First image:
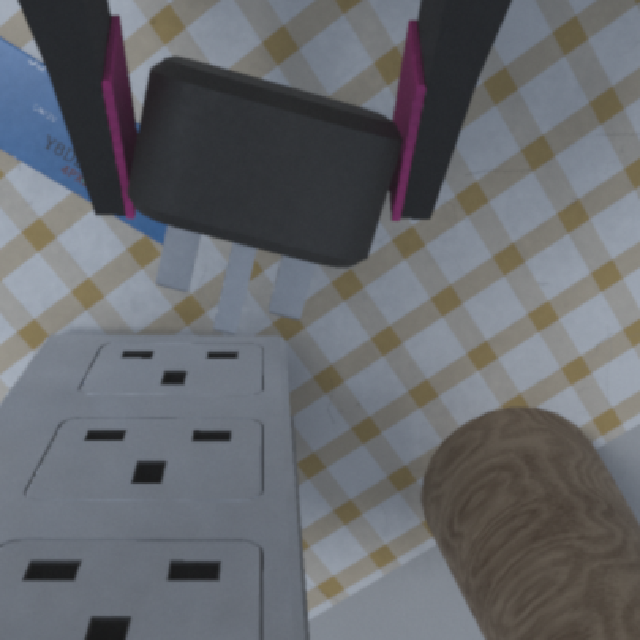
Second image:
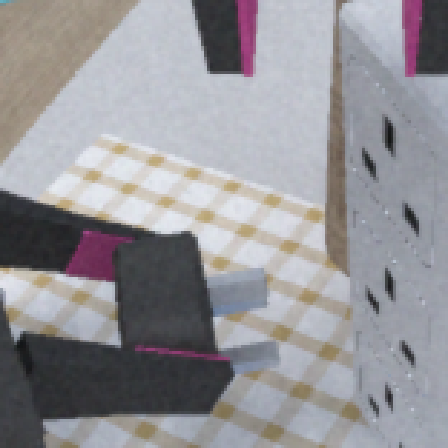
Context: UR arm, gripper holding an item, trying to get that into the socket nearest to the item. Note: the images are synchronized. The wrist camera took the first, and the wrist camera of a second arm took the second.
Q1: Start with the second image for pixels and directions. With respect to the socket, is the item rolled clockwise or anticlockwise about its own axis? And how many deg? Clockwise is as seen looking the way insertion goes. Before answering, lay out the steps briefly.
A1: Across its leading end, its midline runs from (261, 264) to (277, 339)
Matched to the socket, that would run from (261, 264) to (277, 339)
So it's rolled about 0°
So: 0°
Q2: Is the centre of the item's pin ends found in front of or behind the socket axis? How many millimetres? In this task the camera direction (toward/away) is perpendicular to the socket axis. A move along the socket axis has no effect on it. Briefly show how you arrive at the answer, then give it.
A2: The second image: leading end at (269, 300), socket at (389, 303)
The first image: leading end at (226, 314), socket at (153, 455)
Let g be the gap along the axis, d the offset away from the second image's camera, and s the offset downward in the second image
s ≈ -12.3 mm
In the second image it looks 30.3 mm out along the axis: 0.95 g + 0.3 d + 0.01 s = 30.3
In the first image it looks 14.5 mm across the axis (right is positive): 0.73 d - 0.68 s = 14.5
Solving: g = 29.4 mm, d = 8.4 mm
So: 8.4 mm behind
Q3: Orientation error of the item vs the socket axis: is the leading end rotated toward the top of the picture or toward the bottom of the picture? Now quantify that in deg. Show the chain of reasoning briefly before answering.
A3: Leading end at (269, 300)
30 mm back along its center line: (160, 320)
If it were straight, that would be at (166, 339)
The difference has a component of 20.3 px toward the top of the picture
At about 3.69 px/mm, that's 20.3 / 3.69 = 5.5 mm
Its tail end leans asin(5.5 / 30) = 11° that way, so its leading end points toward the bottom of the picture
So: 11° down
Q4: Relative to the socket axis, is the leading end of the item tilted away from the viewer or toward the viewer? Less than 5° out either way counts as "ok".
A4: toward
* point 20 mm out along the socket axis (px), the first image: (148, 359)
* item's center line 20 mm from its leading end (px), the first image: (252, 206)
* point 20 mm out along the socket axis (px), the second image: (322, 329)
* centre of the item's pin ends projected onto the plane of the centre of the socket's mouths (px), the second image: (365, 265)
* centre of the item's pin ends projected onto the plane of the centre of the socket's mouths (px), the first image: (228, 458)
